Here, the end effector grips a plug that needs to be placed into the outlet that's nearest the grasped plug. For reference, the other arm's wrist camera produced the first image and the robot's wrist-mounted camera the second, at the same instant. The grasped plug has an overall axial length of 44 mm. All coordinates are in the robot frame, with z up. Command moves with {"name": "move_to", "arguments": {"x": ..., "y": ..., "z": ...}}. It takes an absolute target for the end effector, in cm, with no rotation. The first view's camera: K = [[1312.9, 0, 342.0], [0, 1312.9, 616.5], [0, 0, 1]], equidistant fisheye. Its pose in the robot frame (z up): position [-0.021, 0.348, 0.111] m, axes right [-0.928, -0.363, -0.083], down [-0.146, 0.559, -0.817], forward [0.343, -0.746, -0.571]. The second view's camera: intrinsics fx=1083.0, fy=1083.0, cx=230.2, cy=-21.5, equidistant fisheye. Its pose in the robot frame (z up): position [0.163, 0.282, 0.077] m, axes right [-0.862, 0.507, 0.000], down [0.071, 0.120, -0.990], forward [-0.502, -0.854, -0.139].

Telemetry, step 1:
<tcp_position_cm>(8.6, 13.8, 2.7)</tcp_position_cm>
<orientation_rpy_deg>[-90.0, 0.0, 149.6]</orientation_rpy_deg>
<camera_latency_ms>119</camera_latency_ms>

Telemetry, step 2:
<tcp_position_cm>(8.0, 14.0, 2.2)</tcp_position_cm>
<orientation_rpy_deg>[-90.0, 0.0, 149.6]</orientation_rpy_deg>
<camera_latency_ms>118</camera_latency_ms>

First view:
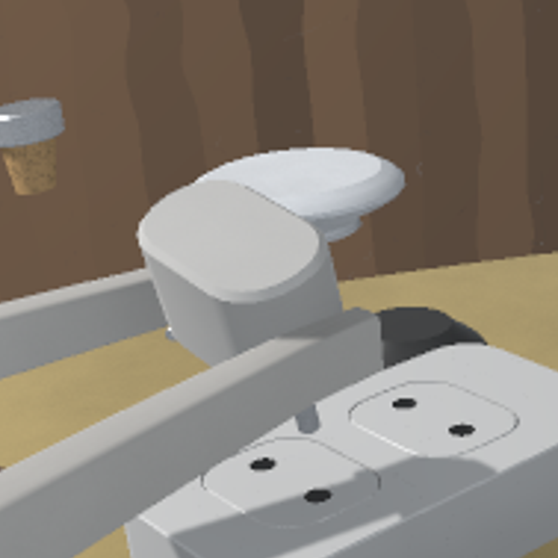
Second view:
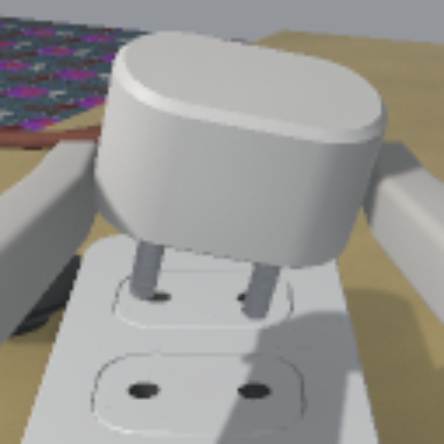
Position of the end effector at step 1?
(8.6, 13.8, 2.7)

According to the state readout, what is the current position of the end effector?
(8.0, 14.0, 2.2)
